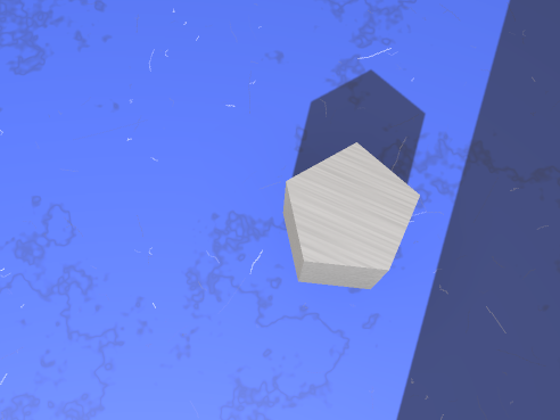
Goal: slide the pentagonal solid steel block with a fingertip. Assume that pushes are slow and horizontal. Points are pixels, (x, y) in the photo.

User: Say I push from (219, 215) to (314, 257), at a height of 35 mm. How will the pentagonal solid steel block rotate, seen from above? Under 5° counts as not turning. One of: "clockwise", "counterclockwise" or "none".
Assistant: counterclockwise
